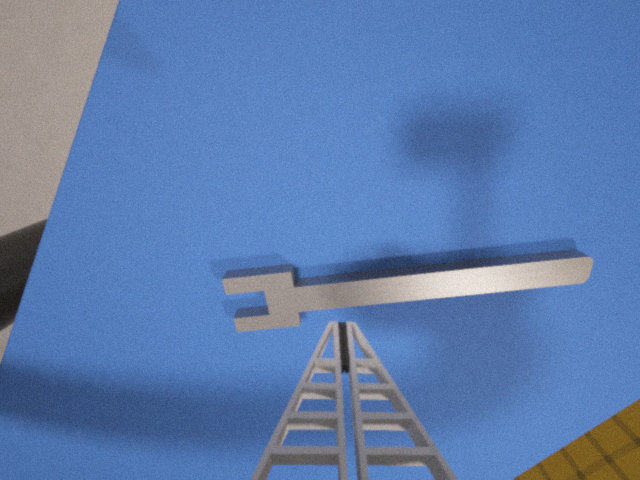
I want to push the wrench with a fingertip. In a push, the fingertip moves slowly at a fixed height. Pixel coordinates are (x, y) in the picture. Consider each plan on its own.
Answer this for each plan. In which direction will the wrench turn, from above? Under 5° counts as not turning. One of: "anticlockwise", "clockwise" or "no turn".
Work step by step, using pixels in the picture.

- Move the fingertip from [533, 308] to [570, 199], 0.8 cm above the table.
Center of mass: [386, 285]
Looking along the push, its line passes 11.8 cm right of the center of mass.
Pushing on the right turns it counterclockwise.
Answer: anticlockwise

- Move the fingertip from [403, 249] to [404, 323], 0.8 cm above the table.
Center of mass: [386, 285]
Looking along the push, its line passes 1.2 cm left of the center of mass.
Pushing on the left turns it clockwise.
Answer: clockwise
